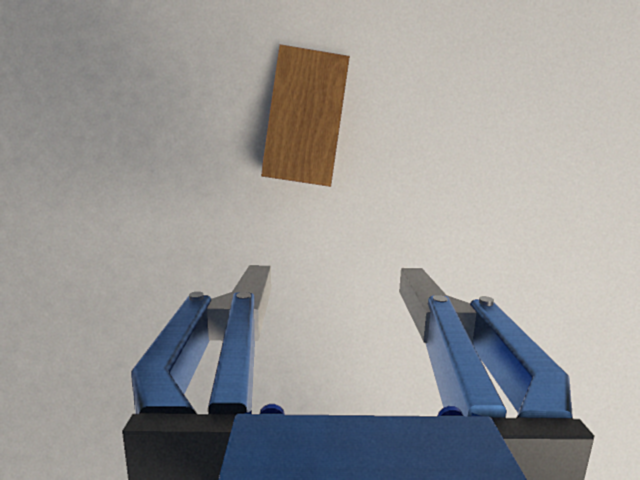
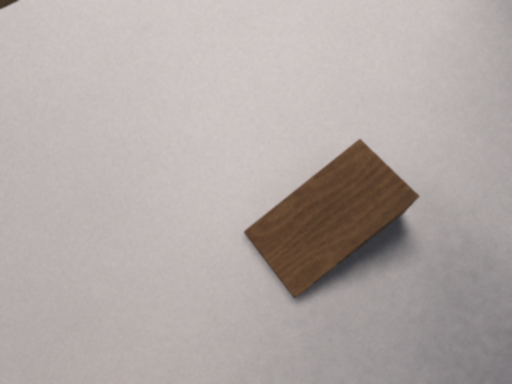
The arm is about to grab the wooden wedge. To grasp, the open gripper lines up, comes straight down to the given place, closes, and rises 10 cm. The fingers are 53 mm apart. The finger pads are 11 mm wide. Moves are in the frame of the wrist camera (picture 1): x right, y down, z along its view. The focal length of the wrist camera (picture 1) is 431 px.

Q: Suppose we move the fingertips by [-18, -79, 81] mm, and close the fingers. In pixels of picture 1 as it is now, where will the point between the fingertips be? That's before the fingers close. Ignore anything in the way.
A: [301, 135]

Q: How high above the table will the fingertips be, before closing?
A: 7 mm

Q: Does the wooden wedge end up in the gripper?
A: Yes

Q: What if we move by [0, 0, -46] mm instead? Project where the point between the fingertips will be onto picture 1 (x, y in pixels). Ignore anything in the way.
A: [341, 293]

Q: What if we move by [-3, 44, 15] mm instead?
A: [326, 374]

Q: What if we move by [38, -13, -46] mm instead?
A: [464, 252]

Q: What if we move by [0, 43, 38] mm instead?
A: [332, 357]

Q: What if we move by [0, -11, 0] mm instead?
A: [335, 252]

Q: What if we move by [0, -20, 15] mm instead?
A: [334, 232]

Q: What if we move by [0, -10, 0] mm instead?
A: [335, 254]

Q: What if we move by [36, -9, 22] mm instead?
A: [411, 256]
